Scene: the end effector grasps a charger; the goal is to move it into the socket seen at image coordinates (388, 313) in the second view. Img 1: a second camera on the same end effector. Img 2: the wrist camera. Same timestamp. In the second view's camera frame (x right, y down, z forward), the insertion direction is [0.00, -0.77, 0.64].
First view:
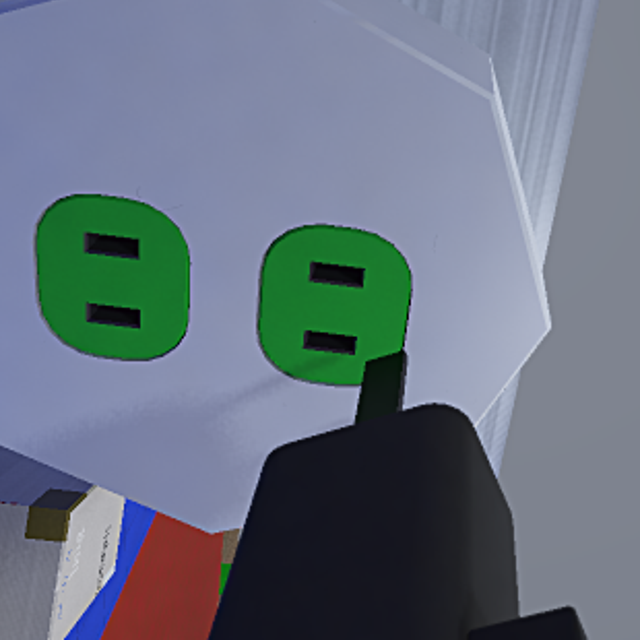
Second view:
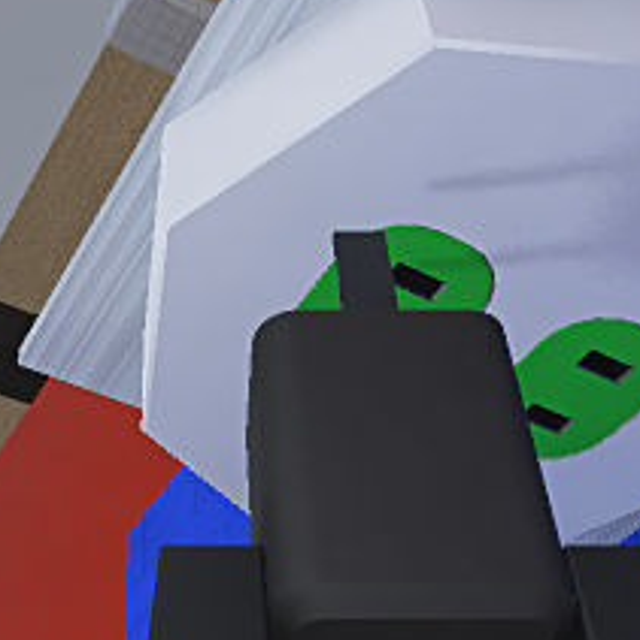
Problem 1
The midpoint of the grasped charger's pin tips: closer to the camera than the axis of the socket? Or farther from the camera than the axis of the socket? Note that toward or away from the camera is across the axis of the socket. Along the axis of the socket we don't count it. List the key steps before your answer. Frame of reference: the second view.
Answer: The second view: leading end at (352, 273), socket at (388, 313)
The first view: leading end at (402, 390), socket at (333, 309)
Let g be the gap along the axis, d the offset away from the second view's camera, and s the offset to the right in the second view
s ≈ -3.9 mm
In the second view it looks -5.8 mm out along the axis: 0.67 g + 0.74 d + 0.01 s = -5.8
In the first view it looks 9.2 mm out along the axis: 0.57 g - 0.53 d + 0.63 s = 9.2
Solving: g = 7.2 mm, d = -14.3 mm
=> closer
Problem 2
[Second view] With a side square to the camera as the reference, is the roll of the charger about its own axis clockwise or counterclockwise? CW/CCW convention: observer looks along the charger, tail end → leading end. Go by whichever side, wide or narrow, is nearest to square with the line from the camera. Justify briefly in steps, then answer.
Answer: Across its leading end, its midline runs from (327, 273) to (376, 273)
Square to the camera, that would run from (327, 277) to (376, 269)
So it's rolled about 13° clockwise
=> clockwise
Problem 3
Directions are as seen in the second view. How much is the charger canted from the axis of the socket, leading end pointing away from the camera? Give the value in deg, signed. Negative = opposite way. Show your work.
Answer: If it were straight, the charger would be seen about 40° from end-on
It's seen about 40° from end-on
Its tail end leans 40 - 40 = 0°
=> 0
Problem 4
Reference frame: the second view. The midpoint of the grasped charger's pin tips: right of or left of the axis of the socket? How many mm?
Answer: 3.9 mm left
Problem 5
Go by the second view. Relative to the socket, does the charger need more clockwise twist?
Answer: Yes.
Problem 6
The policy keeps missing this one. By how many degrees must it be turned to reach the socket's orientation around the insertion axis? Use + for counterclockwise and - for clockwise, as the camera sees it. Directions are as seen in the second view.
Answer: -28°
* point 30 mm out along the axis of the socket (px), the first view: (295, 446)
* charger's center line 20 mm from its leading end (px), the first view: (390, 490)
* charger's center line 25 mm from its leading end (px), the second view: (372, 414)
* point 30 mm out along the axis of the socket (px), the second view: (416, 474)
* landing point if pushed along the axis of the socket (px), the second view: (347, 238)
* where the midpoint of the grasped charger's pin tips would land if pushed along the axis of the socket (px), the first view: (405, 361)
